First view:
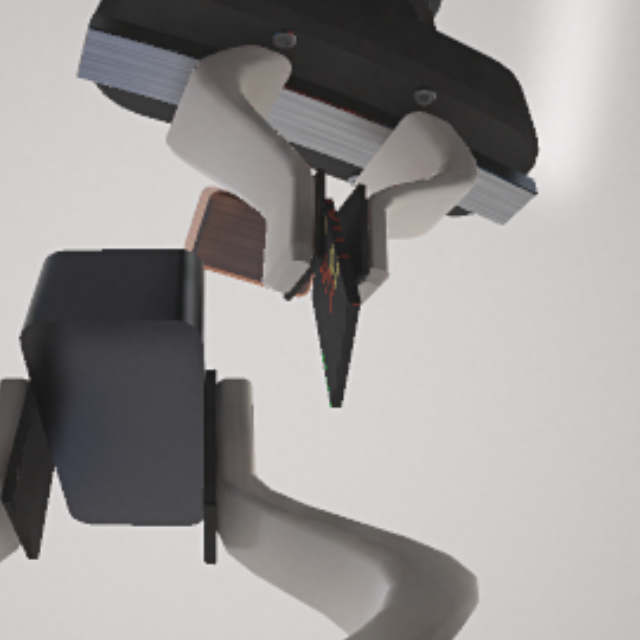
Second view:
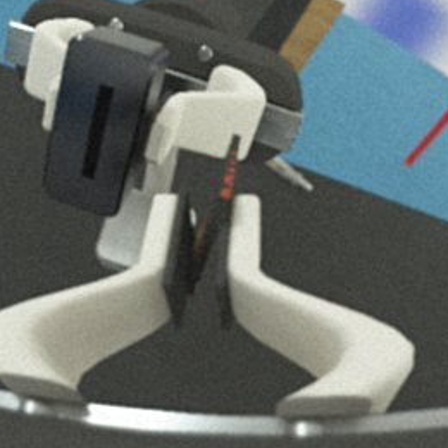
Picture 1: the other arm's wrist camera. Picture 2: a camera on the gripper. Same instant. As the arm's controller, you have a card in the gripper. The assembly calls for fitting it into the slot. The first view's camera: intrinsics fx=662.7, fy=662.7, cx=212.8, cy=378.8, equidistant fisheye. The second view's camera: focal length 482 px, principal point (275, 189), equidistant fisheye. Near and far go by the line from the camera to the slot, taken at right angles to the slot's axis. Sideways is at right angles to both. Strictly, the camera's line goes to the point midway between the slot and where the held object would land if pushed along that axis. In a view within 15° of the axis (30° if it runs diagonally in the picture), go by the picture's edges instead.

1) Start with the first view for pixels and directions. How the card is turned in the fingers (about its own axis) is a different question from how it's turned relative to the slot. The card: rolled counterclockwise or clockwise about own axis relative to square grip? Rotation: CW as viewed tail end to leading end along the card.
clockwise
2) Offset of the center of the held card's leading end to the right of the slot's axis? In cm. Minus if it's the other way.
3.31
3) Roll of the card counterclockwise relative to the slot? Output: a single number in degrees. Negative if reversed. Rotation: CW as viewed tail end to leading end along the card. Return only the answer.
-1
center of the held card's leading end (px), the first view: (345, 359)
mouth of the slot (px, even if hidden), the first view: (141, 365)
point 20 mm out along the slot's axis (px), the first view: (150, 288)
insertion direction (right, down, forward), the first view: [0.00, 0.72, -0.70]
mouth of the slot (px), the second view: (96, 133)
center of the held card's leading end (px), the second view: (221, 177)
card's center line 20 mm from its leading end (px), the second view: (212, 218)
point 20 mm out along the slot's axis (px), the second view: (65, 166)
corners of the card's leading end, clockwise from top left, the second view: (233, 132), (241, 135), (210, 219), (203, 216)
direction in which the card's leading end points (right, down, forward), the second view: [0.00, -0.44, 0.90]
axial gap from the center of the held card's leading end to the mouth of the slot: 0.15 cm
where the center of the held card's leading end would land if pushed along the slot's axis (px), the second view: (222, 175)
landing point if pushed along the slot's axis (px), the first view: (346, 365)
